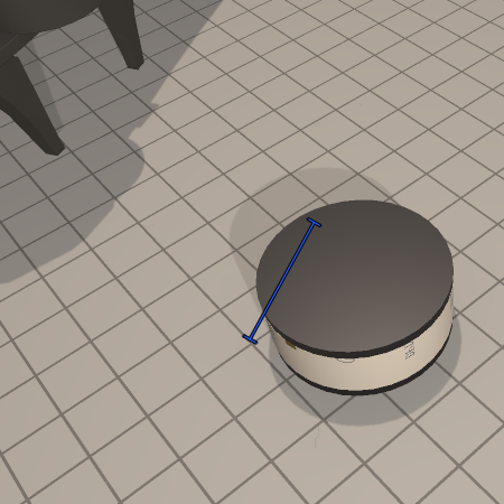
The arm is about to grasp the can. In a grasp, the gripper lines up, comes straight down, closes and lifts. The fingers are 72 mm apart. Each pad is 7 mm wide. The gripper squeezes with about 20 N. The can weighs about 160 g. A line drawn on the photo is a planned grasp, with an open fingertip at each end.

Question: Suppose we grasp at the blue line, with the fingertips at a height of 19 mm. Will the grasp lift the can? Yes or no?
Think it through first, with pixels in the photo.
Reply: Open fingertips: (249, 339) and (314, 222)
Way in: clear.
The fingers overlap it by 16 mm from their tips.
They meet a corner or a slope.
That's too steep for friction to hold.
Answer: No
